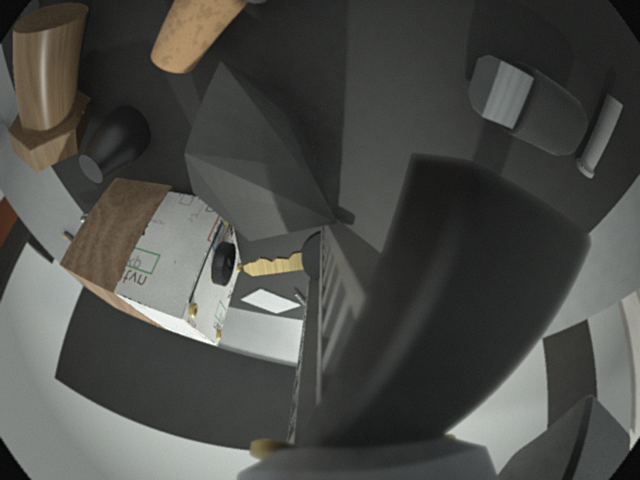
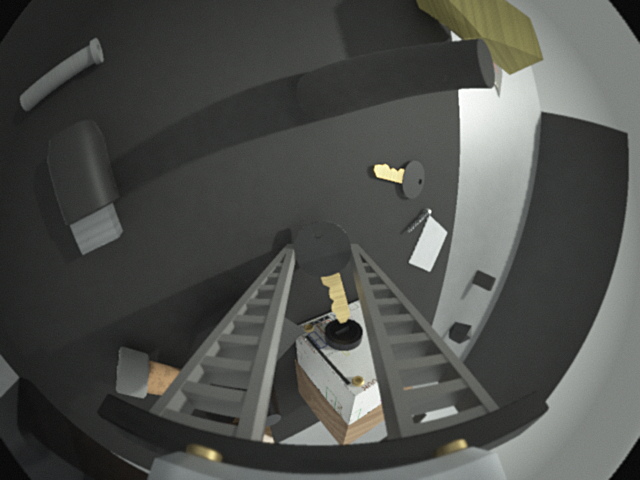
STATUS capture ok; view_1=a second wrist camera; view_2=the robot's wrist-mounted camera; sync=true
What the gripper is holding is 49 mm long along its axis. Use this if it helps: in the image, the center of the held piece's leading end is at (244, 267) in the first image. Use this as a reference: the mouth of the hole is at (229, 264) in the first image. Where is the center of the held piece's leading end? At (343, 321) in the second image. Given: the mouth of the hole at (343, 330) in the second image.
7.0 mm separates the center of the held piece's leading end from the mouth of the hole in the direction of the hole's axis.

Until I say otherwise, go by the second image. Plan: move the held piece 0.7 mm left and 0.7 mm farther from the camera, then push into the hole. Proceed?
No. That move goes the wrong way. Tilt the held piece's tail end 17° right and 9° closer to the camera, pivoting on its tip. Turn it 32° counterclockwise, as seen from its tail end. Shift the held piece 0.7 mm right and 0.7 mm farther from the camera. Then push it straight in.
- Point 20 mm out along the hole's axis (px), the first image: (273, 274)
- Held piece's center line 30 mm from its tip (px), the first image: (313, 258)
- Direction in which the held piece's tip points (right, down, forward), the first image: [-0.98, 0.13, -0.15]
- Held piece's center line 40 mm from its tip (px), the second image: (320, 241)
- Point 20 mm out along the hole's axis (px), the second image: (346, 298)
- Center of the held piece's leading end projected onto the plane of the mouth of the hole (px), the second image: (342, 331)
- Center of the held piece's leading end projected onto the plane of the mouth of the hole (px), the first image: (228, 263)
